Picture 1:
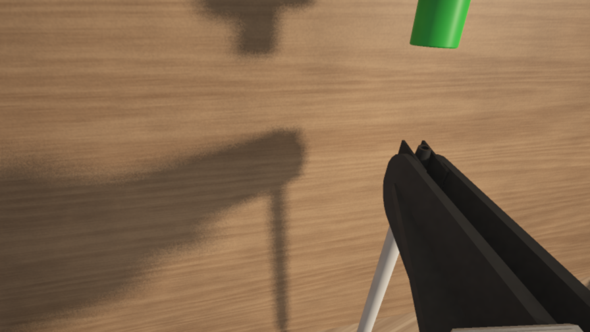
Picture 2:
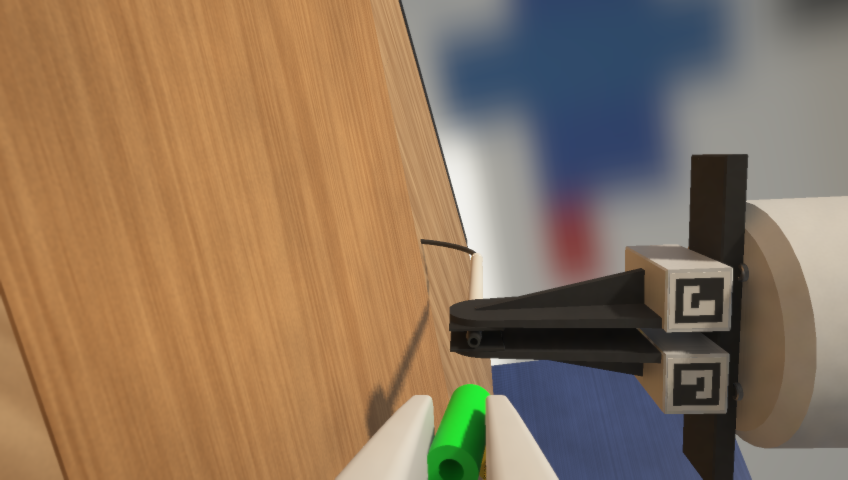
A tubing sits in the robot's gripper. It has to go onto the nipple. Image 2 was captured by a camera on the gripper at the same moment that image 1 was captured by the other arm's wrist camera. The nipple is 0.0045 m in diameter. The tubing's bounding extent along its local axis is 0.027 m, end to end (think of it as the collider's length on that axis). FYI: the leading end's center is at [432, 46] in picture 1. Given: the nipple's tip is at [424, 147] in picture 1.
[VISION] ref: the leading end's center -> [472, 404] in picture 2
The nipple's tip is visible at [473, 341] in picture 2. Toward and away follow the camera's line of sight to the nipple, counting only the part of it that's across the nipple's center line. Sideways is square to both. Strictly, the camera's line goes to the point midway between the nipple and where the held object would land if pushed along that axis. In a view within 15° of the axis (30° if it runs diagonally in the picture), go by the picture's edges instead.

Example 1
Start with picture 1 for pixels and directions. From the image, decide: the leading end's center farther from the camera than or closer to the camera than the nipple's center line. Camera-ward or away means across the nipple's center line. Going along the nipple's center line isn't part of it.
Closer

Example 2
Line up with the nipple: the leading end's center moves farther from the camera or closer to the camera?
Farther

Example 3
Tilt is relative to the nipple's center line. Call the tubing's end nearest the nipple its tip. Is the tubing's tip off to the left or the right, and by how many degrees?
The right, 3°

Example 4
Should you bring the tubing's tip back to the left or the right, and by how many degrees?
The left, 3°

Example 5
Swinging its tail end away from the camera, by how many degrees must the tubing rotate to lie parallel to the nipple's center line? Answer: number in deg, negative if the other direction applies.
-7

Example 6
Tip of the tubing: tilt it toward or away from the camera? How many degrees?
Away, 7°
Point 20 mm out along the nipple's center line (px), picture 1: [448, 74]
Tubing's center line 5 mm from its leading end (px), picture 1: [438, 22]
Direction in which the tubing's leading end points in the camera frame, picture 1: [-0.06, 0.90, 0.43]
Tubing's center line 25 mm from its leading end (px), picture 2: [453, 464]
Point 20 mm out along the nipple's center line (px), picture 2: [472, 370]
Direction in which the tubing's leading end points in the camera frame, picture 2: [0.23, -0.16, 0.96]
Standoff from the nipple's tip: 26 mm
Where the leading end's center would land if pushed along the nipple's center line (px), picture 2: [473, 361]
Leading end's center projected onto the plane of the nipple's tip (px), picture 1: [403, 146]

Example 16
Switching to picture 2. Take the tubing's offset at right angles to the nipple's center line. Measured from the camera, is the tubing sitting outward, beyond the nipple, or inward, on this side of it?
Outward

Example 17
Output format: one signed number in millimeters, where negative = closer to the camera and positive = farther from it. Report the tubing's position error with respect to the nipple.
6

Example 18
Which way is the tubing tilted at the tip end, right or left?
Right

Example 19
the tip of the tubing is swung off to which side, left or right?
right
